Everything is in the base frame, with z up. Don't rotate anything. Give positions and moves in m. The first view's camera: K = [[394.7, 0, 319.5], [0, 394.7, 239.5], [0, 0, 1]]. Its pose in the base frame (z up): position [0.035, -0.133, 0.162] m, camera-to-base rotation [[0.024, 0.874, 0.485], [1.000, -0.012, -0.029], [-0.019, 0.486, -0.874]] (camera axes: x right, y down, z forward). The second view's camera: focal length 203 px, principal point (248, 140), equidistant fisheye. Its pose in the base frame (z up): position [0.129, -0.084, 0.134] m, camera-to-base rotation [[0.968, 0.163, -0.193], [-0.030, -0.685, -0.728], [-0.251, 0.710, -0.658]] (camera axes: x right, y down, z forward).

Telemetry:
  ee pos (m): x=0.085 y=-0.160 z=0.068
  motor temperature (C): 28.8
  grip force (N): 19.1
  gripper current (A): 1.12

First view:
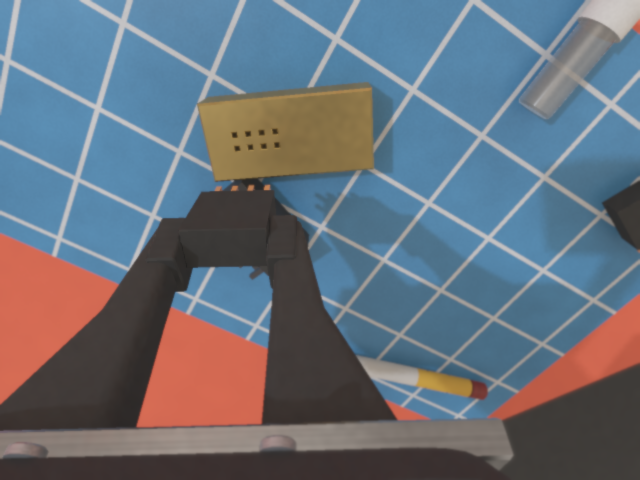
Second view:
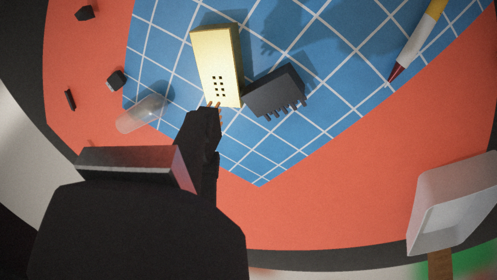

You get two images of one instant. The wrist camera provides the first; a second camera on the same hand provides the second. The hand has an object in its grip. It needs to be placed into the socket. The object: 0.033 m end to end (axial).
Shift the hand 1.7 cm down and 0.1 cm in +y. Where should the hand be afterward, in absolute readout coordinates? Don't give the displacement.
x=0.085 y=-0.159 z=0.051

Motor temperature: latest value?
28.8 C
